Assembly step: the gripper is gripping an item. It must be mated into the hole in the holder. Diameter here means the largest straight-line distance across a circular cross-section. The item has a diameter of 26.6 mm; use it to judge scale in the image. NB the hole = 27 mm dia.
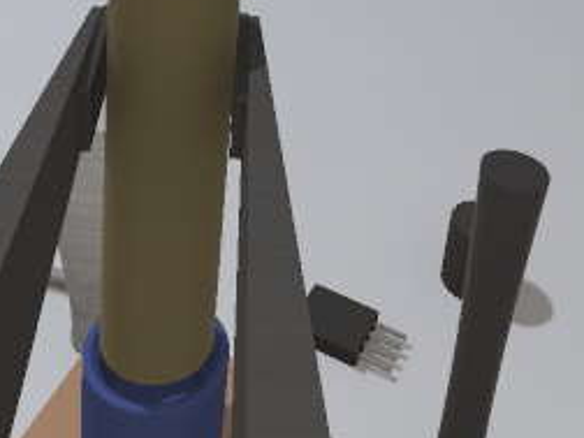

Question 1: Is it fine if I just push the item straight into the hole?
Yes. It's lined up and straight, so guide it straight in.

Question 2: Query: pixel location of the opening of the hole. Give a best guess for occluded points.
[156, 347]

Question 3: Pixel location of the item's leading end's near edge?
[154, 385]

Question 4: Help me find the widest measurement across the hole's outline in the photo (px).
116 px

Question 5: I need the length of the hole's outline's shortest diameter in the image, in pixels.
94 px

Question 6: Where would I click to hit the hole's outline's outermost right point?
[213, 346]

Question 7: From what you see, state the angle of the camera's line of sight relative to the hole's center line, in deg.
43°

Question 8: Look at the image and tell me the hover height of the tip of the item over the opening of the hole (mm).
3.6 mm

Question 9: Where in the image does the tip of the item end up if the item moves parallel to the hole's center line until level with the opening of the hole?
[156, 348]
